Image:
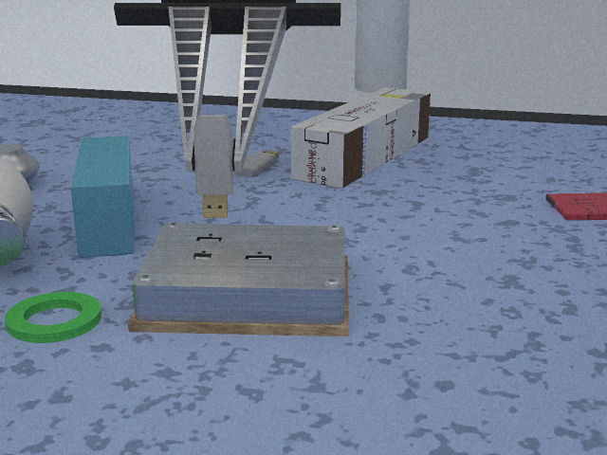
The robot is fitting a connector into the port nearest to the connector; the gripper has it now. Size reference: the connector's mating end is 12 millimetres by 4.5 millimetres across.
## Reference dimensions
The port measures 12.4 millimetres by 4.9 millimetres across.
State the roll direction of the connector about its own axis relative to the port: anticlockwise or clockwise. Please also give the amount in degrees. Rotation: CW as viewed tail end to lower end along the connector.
Anticlockwise, 3 degrees

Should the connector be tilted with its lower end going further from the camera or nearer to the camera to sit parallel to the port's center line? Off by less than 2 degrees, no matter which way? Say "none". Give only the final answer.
Further

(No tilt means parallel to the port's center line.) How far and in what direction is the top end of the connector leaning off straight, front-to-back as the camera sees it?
10° away from the camera

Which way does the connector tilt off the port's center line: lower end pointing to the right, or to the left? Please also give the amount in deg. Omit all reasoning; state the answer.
Left, 1 degree

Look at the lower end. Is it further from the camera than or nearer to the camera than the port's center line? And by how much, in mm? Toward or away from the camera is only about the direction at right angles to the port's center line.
Further, 4.2 mm

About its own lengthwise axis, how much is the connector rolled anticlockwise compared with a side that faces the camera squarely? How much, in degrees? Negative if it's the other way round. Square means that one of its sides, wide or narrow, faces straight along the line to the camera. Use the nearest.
-6
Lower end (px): [215, 217]
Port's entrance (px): [209, 239]
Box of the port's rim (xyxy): [195, 236, 222, 241]
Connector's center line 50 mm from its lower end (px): [212, 116]
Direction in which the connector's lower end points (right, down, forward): [0.01, 0.98, 0.20]
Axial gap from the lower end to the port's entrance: 9.8 mm
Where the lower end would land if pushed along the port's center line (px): [216, 235]
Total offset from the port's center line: 5.5 mm
